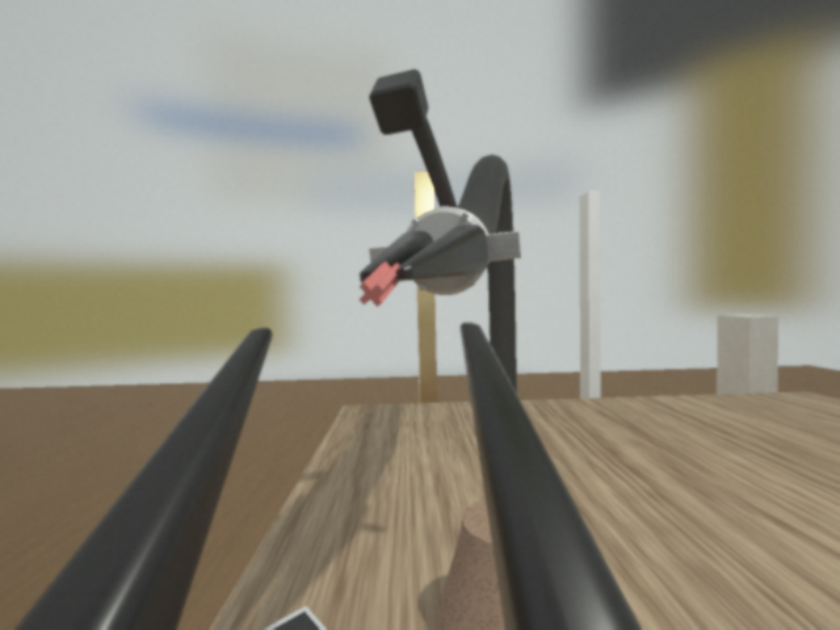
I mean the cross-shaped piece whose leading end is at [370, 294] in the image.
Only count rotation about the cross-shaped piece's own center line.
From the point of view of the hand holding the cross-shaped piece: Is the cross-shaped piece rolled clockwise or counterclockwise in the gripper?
clockwise
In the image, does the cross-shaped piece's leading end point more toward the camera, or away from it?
toward
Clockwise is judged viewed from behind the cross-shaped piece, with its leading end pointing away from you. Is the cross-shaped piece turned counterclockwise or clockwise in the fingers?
clockwise
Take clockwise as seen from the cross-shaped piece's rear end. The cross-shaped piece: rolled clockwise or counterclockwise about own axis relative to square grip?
clockwise
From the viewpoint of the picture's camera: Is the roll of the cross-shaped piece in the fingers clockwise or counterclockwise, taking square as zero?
counterclockwise
